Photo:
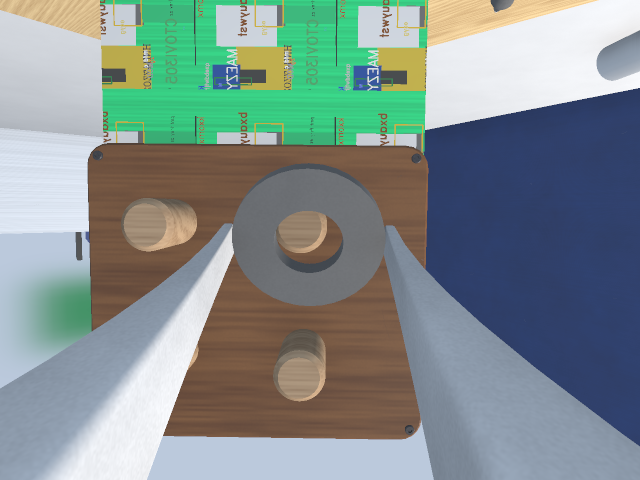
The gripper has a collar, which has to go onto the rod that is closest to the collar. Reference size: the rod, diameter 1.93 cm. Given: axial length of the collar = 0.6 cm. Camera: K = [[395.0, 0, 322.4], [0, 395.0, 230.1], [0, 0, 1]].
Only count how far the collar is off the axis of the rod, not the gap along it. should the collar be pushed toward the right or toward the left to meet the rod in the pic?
toward the left

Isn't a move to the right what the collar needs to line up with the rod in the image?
No

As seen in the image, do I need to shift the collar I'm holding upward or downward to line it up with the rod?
upward

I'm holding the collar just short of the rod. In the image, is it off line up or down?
down

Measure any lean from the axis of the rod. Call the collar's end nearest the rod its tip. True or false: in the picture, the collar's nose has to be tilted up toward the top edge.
False

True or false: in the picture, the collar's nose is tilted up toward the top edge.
True
